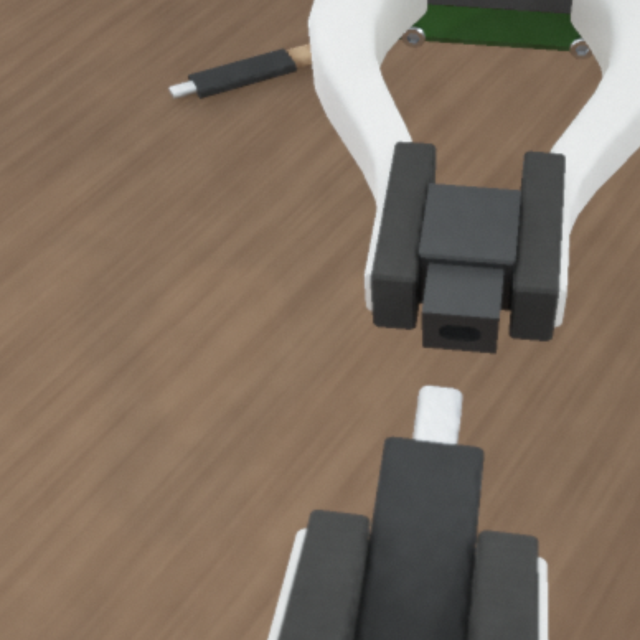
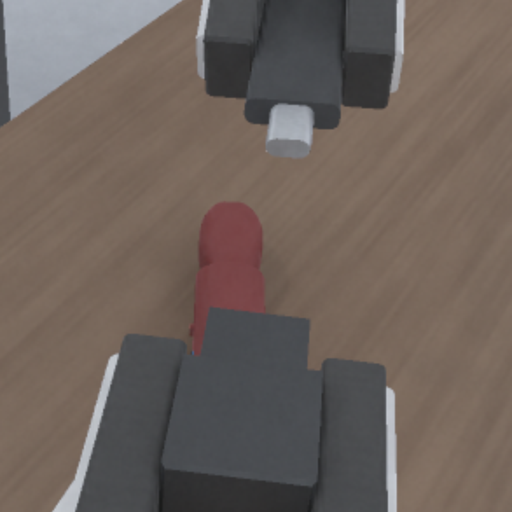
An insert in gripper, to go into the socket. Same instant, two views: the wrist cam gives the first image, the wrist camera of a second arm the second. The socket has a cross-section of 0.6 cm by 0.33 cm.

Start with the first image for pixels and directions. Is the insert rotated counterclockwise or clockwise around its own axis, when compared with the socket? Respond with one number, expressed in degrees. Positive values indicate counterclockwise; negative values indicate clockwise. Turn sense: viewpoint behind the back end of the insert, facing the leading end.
-3
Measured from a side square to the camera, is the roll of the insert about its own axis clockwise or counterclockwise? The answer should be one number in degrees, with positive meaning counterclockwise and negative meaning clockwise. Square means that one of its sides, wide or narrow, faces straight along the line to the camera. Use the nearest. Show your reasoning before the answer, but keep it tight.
Across its leading end, its midline runs from (419, 390) to (462, 395)
Square to the camera, that would run from (419, 390) to (462, 395)
So it's rolled about 0°
=> 0
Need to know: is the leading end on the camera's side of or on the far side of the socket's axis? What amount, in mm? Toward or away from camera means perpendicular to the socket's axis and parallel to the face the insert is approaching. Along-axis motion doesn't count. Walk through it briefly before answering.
The first image: leading end at (441, 393), socket at (459, 333)
The second image: leading end at (288, 148), socket at (256, 341)
Let g be the gap along the axis, d the offset away from the first image's camera, and s the offset to the right in the first image
s ≈ -1.5 mm
In the first image it looks 7.4 mm out along the axis: 0.79 g + 0.62 d = 7.4
In the second image it looks 22.4 mm out along the axis: 0.66 g - 0.75 d - 0.05 s = 22.4
Solving: g = 19.4 mm, d = -12.7 mm
=> Camera's side, 12.7 mm
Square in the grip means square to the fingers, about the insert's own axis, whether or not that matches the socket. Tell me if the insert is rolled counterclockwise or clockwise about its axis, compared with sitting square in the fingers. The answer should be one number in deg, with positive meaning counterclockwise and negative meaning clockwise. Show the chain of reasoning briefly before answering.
Across its leading end, its midline runs from (419, 390) to (462, 395)
Square in the fingers, that would run from (419, 390) to (462, 395)
So it's rolled about 0°
=> 0
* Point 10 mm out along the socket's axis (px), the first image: (453, 391)
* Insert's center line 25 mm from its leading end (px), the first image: (417, 583)
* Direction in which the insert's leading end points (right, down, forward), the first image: [0.11, -0.81, 0.58]
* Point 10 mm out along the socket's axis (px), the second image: (264, 284)
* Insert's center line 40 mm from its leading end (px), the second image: (305, 5)
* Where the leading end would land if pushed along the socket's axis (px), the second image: (276, 247)
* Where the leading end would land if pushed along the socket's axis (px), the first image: (455, 272)
